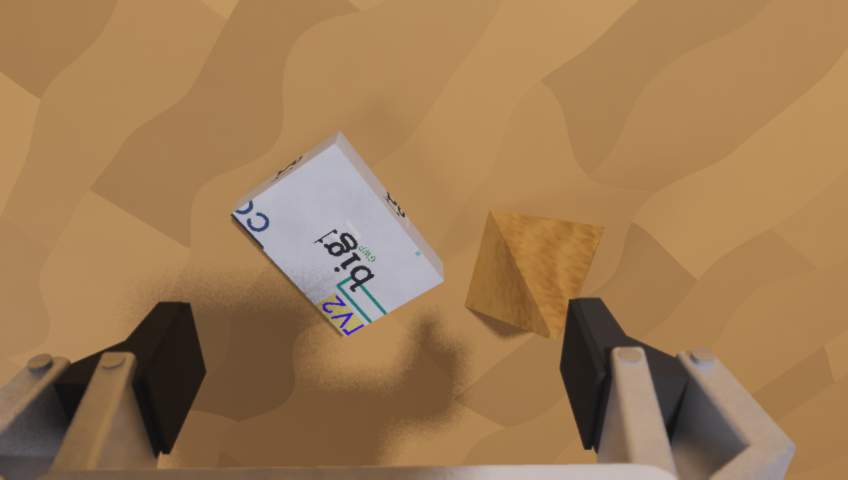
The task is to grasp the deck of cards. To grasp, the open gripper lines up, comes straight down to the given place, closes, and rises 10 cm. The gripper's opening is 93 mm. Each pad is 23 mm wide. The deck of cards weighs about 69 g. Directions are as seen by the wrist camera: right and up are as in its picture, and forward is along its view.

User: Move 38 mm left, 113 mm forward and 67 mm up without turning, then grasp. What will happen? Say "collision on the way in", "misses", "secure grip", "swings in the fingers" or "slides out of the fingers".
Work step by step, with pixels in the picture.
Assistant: Open fingertips: (208, 144) and (419, 142)
Their height above the table: 7 mm
Way in: clear.
The fingers overlap it by 10 mm from their tips.
They meet a corner or a slope.
That's too steep for friction to hold.
Answer: slides out of the fingers

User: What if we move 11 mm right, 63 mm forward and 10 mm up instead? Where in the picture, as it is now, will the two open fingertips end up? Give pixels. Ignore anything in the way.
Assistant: (295, 282) and (553, 280)

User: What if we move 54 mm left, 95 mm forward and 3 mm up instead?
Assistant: (154, 293) and (379, 291)
